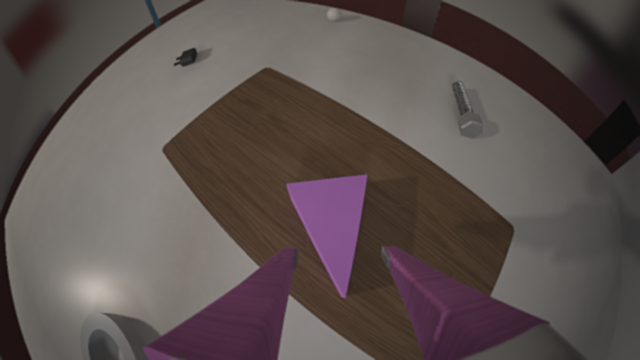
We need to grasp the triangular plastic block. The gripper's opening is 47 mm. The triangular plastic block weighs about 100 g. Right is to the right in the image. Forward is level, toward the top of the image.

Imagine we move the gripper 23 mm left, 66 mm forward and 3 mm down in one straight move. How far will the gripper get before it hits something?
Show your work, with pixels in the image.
Path of the gripper's tip: (340, 252) to (303, 156)
Height above the table: 79 mm to 76 mm
Nothing is in the way.
Answer: All the way

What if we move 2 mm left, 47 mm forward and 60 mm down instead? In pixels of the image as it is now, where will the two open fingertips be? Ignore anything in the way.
(305, 209) and (358, 209)

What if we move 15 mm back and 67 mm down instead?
(306, 282) and (362, 282)

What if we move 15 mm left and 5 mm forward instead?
(272, 242) and (355, 243)

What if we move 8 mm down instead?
(299, 254) and (378, 253)

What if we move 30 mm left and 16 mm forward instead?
(249, 224) and (328, 226)

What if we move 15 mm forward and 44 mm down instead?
(304, 241) and (366, 241)

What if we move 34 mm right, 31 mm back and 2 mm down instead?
(360, 306) and (437, 297)

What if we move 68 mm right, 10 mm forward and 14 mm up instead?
(422, 225) and (486, 220)
